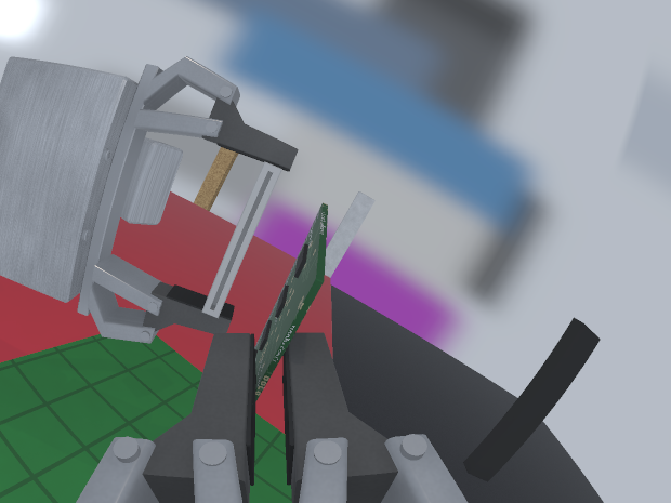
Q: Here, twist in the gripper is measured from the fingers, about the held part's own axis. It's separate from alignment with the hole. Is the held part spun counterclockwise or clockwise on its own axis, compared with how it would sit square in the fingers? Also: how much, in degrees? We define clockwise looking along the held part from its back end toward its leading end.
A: 19° clockwise

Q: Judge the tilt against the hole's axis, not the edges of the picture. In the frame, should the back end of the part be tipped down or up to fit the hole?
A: up

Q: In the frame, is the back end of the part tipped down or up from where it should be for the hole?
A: down

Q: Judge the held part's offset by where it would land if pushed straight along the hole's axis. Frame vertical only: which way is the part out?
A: Toward the bottom

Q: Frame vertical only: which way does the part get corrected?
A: Toward the top

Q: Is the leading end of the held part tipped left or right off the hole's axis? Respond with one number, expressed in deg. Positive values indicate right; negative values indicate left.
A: 9

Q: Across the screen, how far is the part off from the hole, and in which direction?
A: 16.6 mm to the right

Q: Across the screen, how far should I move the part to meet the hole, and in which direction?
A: 16.6 mm to the left

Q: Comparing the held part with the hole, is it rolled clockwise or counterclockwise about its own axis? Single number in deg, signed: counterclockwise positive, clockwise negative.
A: 3

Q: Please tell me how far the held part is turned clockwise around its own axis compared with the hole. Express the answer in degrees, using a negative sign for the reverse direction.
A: -3

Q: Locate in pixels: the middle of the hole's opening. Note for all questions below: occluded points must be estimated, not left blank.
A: (239, 243)

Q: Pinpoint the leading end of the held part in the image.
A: (285, 287)

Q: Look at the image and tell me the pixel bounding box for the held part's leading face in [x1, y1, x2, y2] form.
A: [254, 205, 326, 348]

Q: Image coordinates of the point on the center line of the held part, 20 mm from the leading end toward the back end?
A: (276, 331)

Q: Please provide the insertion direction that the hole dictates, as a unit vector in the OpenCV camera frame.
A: [-0.01, -0.35, 0.94]

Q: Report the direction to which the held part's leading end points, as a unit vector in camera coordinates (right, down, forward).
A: [0.15, -0.61, 0.77]

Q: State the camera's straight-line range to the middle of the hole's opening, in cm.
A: 14.5 cm

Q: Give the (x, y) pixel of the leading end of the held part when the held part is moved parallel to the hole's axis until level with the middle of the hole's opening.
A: (281, 260)

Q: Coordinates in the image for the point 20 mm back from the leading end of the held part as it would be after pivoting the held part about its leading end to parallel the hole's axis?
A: (289, 311)

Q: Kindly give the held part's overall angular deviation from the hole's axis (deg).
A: 20
